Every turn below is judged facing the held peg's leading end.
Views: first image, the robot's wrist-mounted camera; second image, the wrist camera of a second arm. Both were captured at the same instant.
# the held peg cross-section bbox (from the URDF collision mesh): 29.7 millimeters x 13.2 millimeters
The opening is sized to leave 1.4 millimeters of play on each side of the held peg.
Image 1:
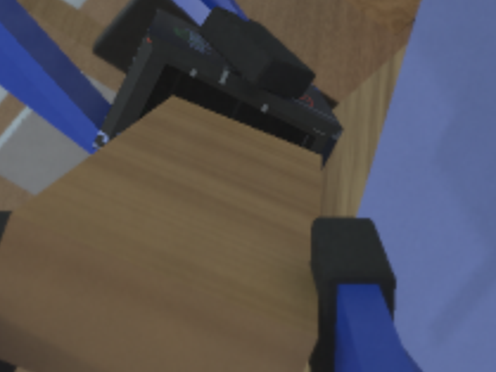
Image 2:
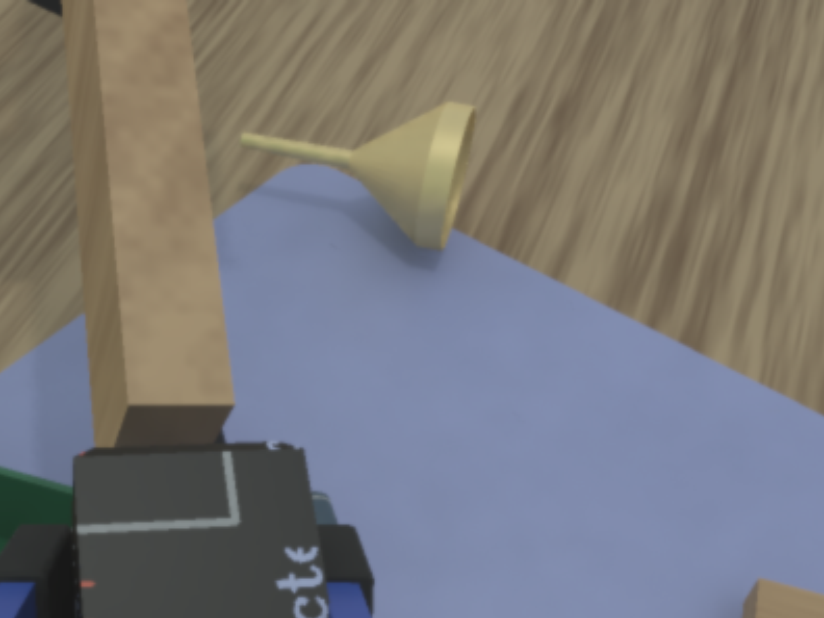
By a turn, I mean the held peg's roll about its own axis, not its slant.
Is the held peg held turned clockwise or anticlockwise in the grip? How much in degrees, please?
Anticlockwise, 20.7 degrees

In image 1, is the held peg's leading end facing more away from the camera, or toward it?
Away
